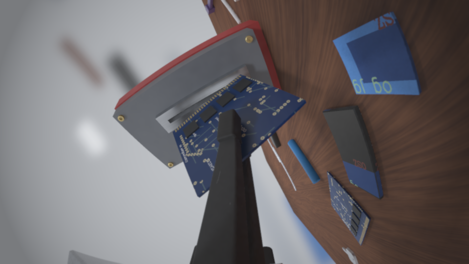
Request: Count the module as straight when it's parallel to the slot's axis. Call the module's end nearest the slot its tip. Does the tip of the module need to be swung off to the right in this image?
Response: Yes.
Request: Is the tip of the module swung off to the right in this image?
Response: No.
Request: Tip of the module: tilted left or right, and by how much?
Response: Left by 12°
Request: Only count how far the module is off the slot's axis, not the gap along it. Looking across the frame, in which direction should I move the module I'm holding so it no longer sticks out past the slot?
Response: To the left.
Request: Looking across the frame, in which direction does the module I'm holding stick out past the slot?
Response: To the right.
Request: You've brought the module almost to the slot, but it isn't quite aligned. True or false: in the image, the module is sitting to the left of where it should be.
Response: False
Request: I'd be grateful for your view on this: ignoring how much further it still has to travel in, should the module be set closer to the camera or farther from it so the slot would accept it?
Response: farther
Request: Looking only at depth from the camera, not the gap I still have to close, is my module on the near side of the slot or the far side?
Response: It's on the near side.
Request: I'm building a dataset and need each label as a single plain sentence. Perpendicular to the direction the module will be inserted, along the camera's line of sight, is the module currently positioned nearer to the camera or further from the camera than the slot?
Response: It is positioned nearer to the camera.
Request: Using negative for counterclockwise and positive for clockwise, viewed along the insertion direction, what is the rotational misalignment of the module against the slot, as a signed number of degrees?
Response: -5°
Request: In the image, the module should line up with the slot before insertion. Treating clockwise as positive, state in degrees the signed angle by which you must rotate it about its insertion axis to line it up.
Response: +5°
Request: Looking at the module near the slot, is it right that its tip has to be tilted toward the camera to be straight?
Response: Yes
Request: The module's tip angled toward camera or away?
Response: away
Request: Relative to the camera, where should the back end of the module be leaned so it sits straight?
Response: Away from the camera
